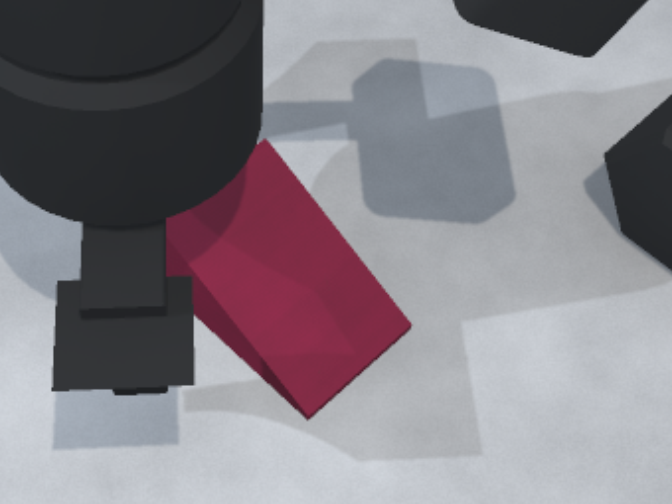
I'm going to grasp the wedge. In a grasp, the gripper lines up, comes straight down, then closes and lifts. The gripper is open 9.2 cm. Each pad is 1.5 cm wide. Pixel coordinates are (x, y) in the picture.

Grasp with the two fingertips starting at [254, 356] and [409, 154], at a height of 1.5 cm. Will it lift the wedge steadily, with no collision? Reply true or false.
true
